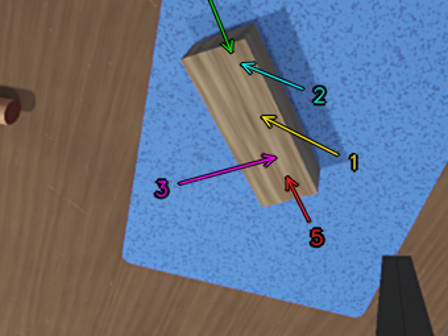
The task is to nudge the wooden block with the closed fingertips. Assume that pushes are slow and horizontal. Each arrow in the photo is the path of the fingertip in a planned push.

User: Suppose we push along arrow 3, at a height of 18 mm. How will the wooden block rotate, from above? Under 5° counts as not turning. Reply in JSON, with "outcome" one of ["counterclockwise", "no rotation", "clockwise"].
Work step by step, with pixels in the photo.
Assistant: The push goes from (179, 183) to (274, 157).
In the photo, it goes mostly right.
The center of mass is at (258, 120). Projected to the push's height, it's at (256, 125).
The push's line passes below the center of mass.
Pushing right, below the center of mass, turns it counterclockwise.
Answer: {"outcome": "counterclockwise"}
